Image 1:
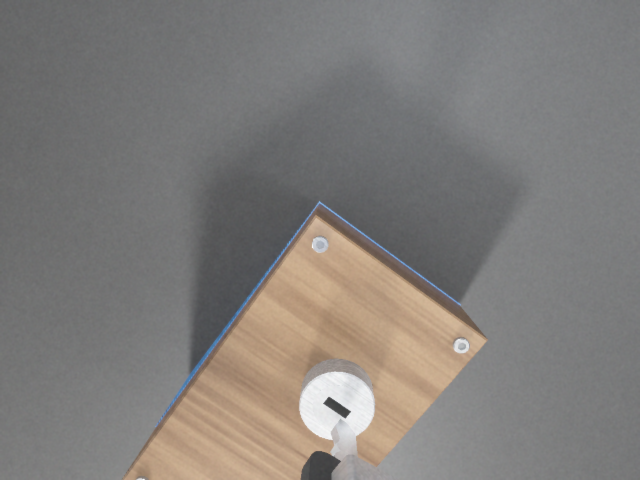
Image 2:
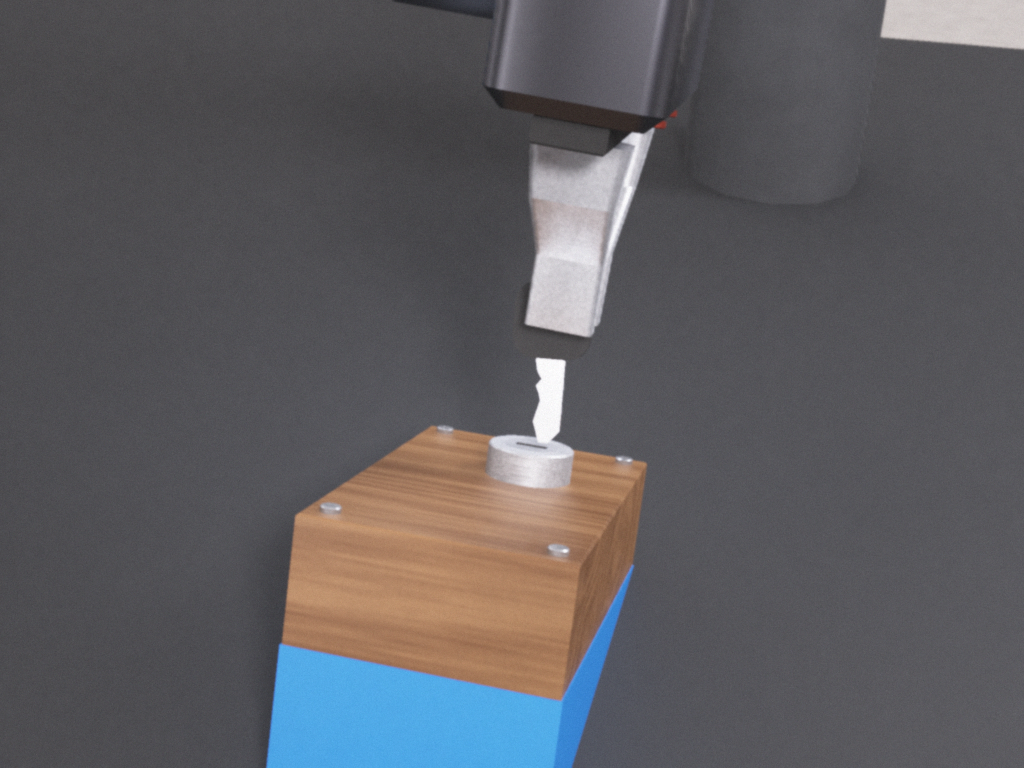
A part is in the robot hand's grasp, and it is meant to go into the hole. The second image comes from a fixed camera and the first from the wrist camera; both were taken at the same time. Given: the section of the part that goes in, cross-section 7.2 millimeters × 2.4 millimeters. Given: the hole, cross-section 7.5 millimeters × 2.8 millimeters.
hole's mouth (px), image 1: [337, 407]
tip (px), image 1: [341, 424]
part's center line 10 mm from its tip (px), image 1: [341, 445]
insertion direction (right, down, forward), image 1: [0.02, -0.20, 0.98]
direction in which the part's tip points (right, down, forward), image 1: [0.02, -0.08, 1.00]
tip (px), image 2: [543, 441]
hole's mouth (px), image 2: [531, 445]
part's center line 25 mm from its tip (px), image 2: [552, 336]
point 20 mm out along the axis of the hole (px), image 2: [542, 363]
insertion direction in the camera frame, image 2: [-0.13, 0.98, 0.17]
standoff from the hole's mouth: 1.9 mm
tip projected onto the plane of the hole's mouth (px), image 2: [542, 449]
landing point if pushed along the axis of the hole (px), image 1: [341, 420]

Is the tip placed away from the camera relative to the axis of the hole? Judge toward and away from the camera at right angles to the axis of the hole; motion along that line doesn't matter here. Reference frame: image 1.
yes

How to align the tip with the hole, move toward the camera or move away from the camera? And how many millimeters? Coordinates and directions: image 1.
toward, 3.8 mm

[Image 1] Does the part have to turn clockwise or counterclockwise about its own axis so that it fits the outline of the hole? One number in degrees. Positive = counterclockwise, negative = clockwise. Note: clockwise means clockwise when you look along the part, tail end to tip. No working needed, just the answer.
-3

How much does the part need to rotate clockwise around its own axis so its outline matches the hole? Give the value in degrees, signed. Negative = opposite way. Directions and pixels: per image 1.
3

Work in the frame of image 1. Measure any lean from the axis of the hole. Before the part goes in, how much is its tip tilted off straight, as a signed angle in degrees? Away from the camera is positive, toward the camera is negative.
+7°

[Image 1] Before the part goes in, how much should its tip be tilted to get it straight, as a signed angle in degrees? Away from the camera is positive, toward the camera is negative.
-7°
